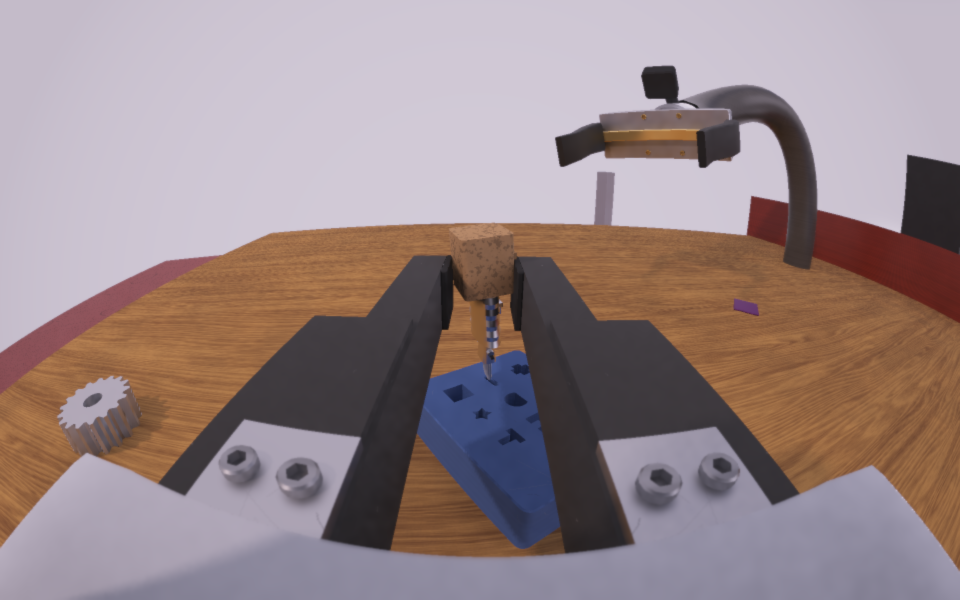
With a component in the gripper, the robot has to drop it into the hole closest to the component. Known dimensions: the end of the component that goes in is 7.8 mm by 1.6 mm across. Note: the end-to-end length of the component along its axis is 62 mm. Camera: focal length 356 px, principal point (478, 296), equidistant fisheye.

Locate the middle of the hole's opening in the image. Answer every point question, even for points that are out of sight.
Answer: (491, 380)
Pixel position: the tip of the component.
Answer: (487, 375)
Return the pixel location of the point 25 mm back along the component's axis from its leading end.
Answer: (484, 324)
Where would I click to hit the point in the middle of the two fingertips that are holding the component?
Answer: (482, 281)
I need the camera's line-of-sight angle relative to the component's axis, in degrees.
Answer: 52
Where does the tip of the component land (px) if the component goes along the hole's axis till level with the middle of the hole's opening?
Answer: (487, 381)
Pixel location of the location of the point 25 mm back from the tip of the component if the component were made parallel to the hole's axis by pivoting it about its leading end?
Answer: (488, 321)
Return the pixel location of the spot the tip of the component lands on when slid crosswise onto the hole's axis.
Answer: (491, 375)
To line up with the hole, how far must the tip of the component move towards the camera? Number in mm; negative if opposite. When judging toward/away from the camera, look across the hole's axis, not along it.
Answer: -1
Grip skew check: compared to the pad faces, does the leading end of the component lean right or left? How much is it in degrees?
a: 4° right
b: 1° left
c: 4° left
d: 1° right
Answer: a
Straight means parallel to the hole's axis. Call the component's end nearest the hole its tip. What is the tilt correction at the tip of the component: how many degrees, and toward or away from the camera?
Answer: 5° toward the camera
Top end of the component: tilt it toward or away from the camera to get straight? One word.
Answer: away
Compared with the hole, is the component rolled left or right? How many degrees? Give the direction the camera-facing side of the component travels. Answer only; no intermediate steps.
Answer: 17° left
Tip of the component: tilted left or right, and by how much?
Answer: Right by 3°
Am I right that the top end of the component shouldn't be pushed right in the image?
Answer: No
